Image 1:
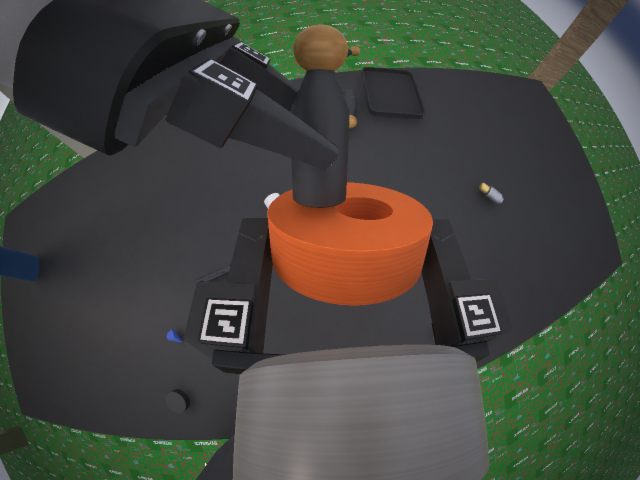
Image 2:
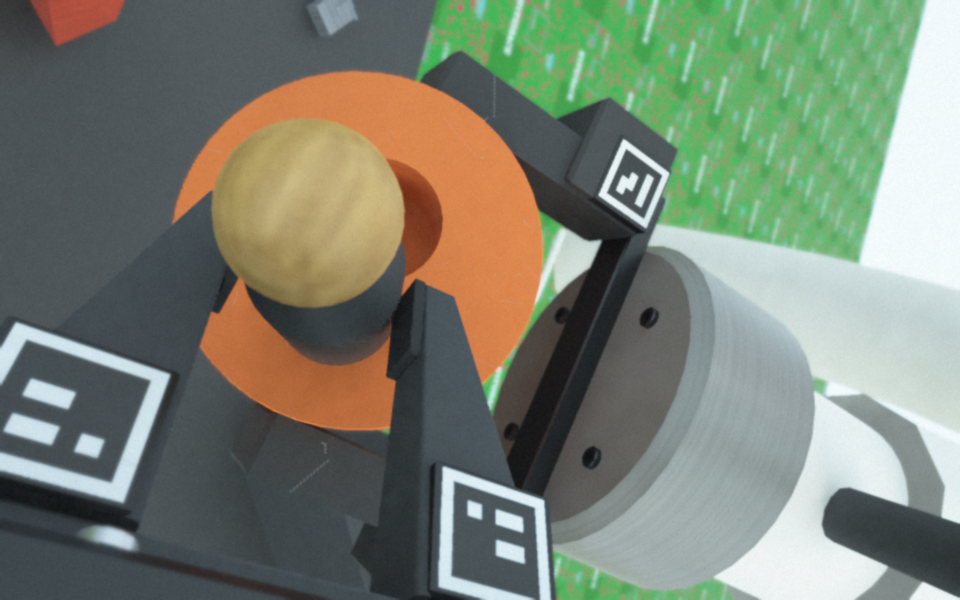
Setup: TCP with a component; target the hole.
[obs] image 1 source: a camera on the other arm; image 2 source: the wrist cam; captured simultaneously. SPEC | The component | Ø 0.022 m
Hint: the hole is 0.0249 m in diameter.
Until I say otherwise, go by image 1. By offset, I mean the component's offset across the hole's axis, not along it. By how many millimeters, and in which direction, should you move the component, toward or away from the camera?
2.7 mm away from the camera

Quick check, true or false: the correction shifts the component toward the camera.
False

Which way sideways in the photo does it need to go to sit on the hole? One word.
right

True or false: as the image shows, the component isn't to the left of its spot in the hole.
False
